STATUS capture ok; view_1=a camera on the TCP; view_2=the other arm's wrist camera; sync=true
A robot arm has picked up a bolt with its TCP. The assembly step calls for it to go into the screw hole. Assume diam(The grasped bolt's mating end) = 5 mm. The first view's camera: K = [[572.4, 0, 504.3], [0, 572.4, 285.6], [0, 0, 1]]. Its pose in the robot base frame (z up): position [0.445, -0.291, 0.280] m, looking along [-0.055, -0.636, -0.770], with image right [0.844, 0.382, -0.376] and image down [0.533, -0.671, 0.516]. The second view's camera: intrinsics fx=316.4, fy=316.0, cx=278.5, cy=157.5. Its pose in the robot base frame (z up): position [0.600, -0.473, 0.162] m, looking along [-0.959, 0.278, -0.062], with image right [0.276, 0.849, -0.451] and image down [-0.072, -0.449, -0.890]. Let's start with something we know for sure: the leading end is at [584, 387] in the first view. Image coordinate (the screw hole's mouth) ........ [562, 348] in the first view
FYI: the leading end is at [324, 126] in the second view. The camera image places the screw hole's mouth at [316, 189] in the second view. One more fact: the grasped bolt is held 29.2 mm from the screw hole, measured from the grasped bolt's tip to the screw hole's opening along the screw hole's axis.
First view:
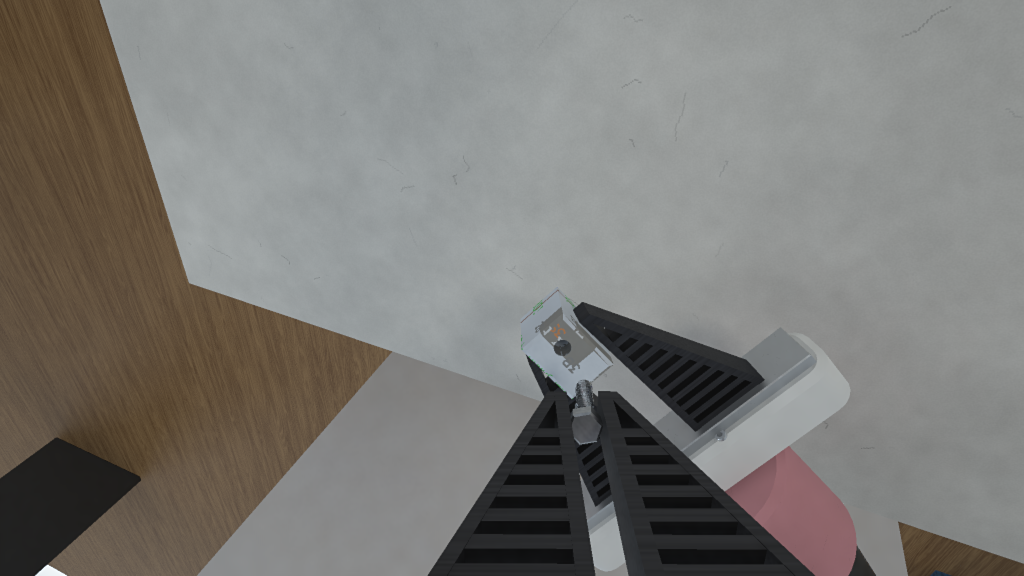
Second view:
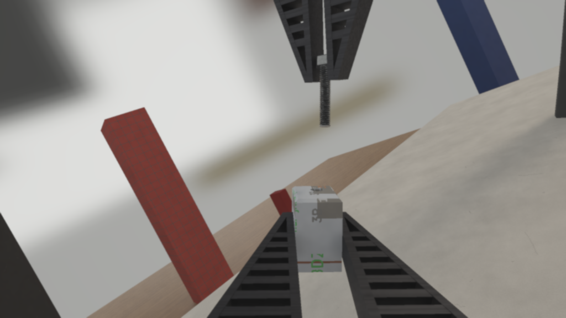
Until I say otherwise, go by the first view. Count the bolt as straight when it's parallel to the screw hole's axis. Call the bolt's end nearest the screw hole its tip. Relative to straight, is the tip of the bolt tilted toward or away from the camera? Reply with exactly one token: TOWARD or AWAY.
AWAY
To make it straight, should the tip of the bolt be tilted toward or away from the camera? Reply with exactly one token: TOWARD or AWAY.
TOWARD
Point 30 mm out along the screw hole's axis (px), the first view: [570, 388]
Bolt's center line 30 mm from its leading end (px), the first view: [585, 426]
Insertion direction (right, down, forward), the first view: [0.02, -0.30, 0.95]
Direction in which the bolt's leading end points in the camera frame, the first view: [0.13, -0.15, 0.98]
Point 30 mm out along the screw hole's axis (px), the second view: [317, 124]
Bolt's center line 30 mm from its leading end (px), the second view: [325, 60]
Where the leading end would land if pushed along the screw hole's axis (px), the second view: [324, 190]
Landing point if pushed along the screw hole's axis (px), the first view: [574, 347]
